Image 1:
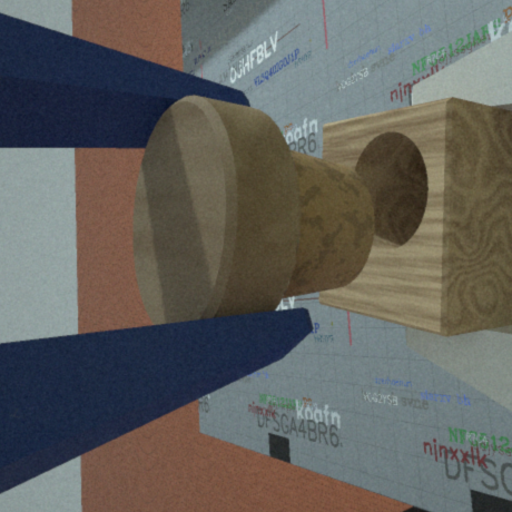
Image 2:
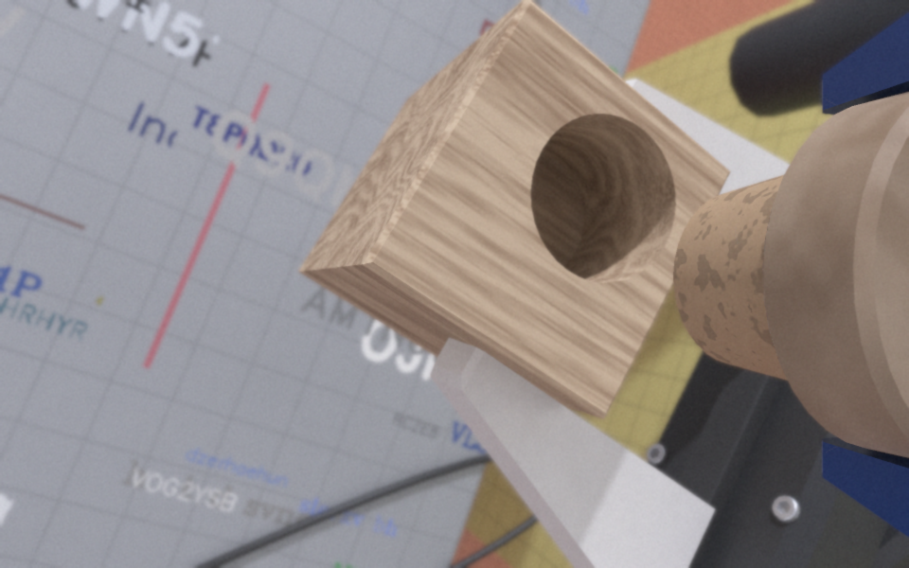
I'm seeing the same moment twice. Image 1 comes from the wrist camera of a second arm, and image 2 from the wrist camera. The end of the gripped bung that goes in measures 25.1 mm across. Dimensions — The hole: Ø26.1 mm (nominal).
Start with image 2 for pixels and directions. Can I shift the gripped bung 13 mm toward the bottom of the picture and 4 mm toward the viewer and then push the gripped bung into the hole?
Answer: Not yet. That move goes the wrong way. Swing the gripped bung's back end 3° toward the viewer, pivoting on its leading end. Move the gripped bung 13 mm toward the top of the picture and 4 mm toward the viewer. Then guide it straight in.
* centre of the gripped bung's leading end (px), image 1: [333, 226]
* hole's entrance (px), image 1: [386, 191]
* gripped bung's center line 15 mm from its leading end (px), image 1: [258, 222]
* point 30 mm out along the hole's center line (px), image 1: [263, 183]
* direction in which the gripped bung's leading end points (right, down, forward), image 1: [0.74, 0.04, 0.67]
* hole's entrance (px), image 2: [606, 198]
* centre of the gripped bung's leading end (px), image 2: [740, 278]
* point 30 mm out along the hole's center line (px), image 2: [755, 167]
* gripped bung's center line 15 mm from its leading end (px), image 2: [851, 276]
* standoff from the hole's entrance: 22 mm
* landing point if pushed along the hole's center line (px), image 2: [636, 279]
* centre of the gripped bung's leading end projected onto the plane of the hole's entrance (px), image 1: [421, 227]
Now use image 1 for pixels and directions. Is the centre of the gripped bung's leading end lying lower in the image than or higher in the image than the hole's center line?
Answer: lower
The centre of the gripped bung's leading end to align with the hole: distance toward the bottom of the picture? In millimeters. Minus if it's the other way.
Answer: -7
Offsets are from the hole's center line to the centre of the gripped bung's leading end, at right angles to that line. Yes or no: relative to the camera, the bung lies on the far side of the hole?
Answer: No
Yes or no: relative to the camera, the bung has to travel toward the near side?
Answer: No
